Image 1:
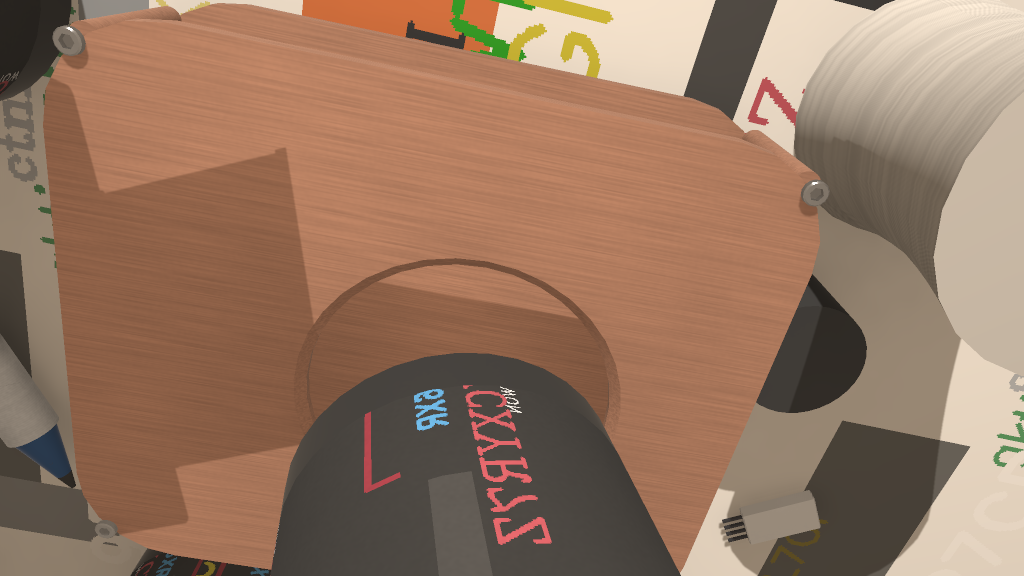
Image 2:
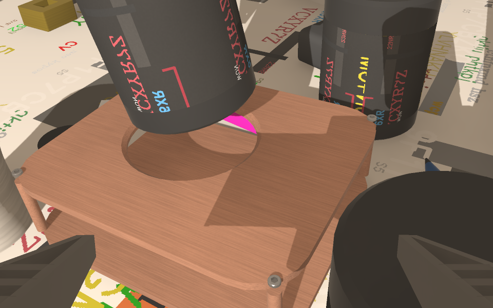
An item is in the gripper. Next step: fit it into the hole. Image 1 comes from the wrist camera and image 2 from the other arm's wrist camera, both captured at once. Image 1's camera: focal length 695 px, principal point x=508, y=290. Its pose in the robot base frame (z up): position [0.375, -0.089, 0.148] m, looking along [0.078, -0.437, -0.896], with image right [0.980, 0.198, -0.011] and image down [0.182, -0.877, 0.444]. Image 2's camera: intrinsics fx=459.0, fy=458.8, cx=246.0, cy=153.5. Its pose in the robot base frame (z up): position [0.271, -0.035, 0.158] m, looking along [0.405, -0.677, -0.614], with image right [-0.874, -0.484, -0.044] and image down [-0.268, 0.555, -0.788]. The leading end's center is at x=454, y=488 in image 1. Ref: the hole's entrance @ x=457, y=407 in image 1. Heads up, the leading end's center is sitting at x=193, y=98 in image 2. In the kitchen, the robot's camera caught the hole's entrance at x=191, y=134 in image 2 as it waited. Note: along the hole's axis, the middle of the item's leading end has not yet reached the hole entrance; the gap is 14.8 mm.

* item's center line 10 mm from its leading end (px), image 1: x=460, y=528
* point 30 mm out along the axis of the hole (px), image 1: x=442, y=521
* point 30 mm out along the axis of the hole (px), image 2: x=183, y=76
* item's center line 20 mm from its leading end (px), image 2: x=179, y=58
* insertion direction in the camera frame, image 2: [0.04, 0.79, 0.61]
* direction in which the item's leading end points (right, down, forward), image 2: [0.23, 0.78, 0.58]
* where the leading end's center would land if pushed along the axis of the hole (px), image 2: x=197, y=125
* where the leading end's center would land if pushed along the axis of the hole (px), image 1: x=460, y=437

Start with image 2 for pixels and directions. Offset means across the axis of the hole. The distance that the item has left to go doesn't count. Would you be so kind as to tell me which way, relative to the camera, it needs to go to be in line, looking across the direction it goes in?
Toward the camera

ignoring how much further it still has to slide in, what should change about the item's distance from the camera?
make it closer

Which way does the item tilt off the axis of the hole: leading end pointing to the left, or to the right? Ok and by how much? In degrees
10° right

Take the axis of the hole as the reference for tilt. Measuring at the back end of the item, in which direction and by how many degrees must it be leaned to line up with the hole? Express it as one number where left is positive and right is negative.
-10°

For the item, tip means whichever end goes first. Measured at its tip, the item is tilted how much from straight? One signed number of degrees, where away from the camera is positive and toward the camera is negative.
-3°

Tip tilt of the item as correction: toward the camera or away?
As correction, the tip should be tilted 3° away from the camera.
